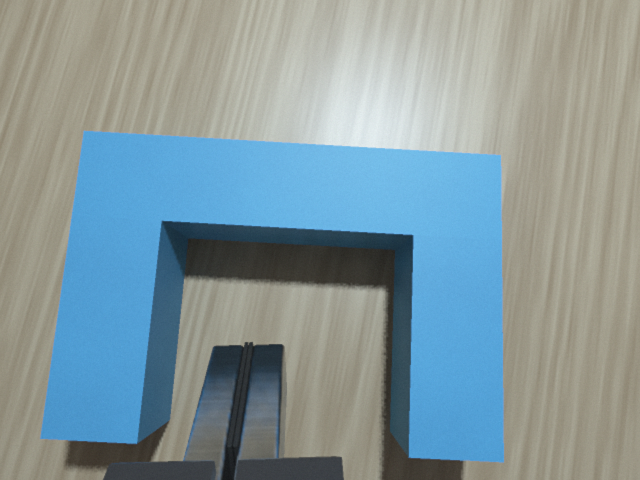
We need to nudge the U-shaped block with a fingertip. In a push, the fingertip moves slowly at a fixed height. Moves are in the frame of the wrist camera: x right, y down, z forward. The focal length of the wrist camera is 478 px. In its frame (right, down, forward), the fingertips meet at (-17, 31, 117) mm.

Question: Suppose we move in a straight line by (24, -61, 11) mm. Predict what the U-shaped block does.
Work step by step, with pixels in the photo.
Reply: The push goes from (251, 365) to (347, 127).
In the photo, it goes mostly up.
The center of mass is at (288, 263).
The push's line passes through the center of mass.
Pushing up, through the center of mass, slides it with almost no turn.
Answer: It slides along with almost no turn.
